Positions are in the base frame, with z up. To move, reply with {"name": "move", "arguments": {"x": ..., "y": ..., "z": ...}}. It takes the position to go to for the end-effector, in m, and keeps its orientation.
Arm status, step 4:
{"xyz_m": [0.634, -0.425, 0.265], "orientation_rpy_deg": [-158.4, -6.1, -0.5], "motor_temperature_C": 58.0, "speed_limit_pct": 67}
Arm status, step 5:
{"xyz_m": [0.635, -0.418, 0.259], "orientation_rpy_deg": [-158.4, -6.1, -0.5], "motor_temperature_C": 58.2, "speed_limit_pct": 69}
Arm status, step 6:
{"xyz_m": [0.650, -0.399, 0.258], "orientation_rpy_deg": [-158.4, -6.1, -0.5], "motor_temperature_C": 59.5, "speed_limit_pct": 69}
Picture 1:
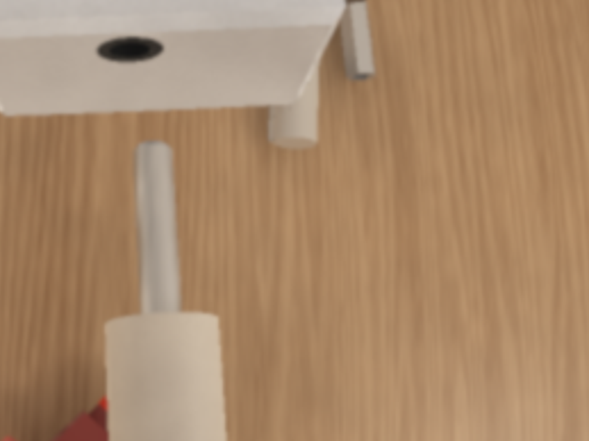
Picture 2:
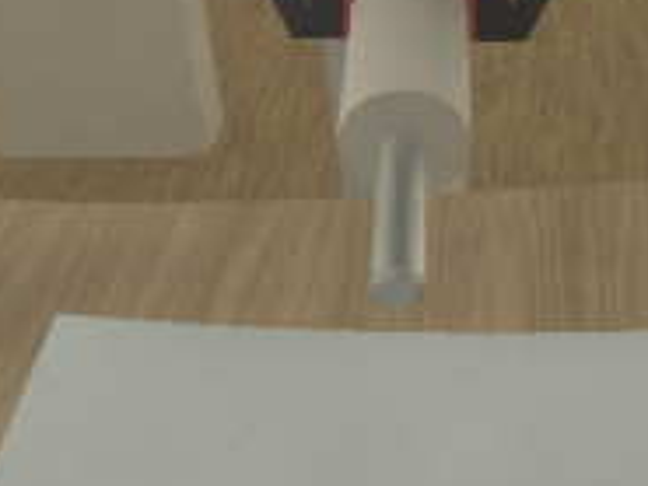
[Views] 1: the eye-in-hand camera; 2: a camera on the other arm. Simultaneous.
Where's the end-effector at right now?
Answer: [0.650, -0.399, 0.258]
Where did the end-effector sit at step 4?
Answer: [0.634, -0.425, 0.265]
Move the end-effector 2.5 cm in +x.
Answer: {"name": "move", "arguments": {"x": 0.675, "y": -0.399, "z": 0.258}}
